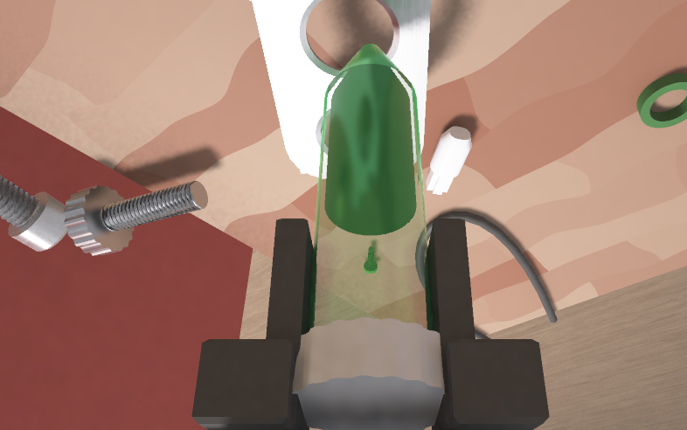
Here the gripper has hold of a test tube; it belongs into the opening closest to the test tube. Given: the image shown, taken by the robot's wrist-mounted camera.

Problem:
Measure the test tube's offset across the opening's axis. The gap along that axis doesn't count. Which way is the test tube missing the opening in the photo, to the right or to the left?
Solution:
It's missing it to the right.
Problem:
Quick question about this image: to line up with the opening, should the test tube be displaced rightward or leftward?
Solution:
It should be displaced leftward.
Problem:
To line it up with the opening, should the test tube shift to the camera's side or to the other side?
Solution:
the camera's side
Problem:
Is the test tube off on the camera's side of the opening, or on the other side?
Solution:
the other side
